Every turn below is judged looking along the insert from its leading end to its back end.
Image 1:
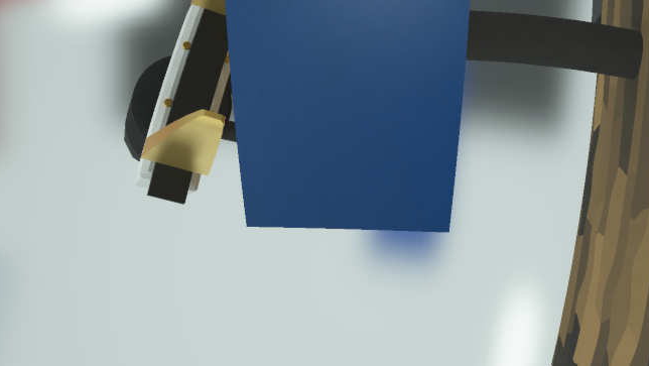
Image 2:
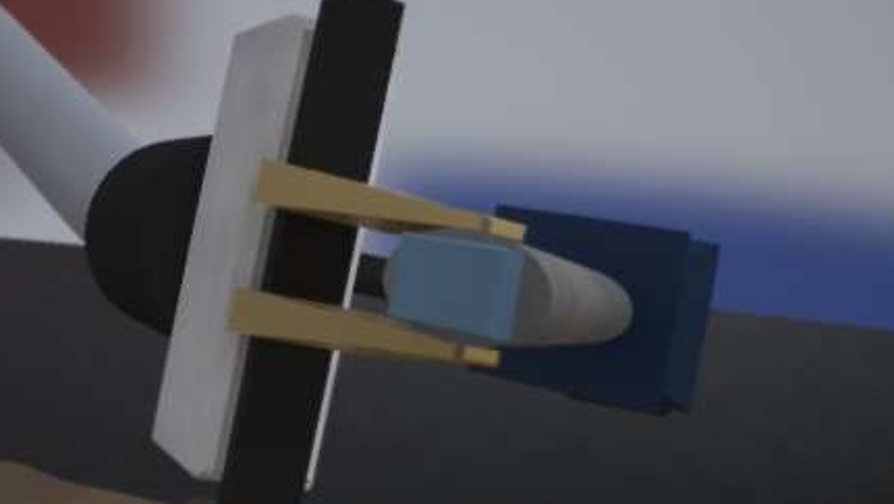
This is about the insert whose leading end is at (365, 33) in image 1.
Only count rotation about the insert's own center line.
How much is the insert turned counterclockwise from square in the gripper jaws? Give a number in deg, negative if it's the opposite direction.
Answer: 1
